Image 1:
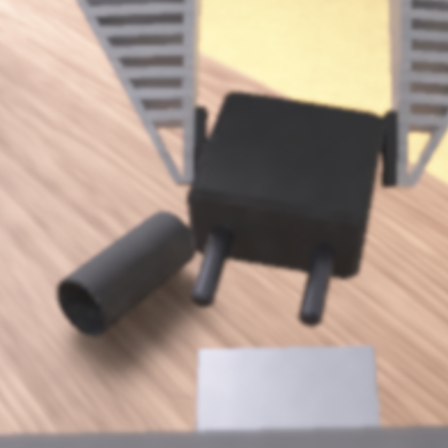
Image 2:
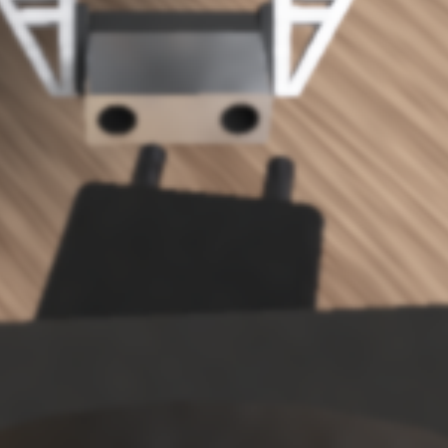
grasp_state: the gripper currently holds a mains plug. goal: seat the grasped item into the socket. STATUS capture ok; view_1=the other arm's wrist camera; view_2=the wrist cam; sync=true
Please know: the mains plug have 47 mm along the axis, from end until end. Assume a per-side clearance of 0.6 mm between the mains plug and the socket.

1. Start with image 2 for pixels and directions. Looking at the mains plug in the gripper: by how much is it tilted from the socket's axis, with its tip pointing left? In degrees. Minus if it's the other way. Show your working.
Tip at x=217, y=157
20 mm back along its center line: x=196, y=256
If it were straight, that would be at x=227, y=256
The difference has a component of 31.2 px left
At about 7.51 px/mm, that's 31.2 / 7.51 = 4.2 mm
Its back end leans asin(4.2 / 20) = 12° that way, so its tip points right
Final answer: -12

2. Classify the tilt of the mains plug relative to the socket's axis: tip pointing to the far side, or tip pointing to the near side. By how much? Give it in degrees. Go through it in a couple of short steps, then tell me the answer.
If it were straight, the mains plug would be seen about 41° from end-on
It's seen about 42° from end-on
Its back end leans 42 - 41 = 1° to the far side, so its tip points to the near side
Final answer: 1° to the near side
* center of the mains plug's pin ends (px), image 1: x=255, y=312
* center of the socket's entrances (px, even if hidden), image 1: x=286, y=362
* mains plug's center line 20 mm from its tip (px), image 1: x=277, y=225
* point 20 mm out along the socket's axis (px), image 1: x=284, y=265
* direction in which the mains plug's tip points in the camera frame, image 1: [-0.18, 0.87, -0.45]
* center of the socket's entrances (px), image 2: x=178, y=119
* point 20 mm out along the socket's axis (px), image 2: x=184, y=209
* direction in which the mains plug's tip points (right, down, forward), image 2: [0.16, -0.73, 0.67]
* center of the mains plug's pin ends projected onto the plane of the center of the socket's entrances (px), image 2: x=212, y=116
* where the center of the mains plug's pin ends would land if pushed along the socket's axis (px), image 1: x=254, y=361
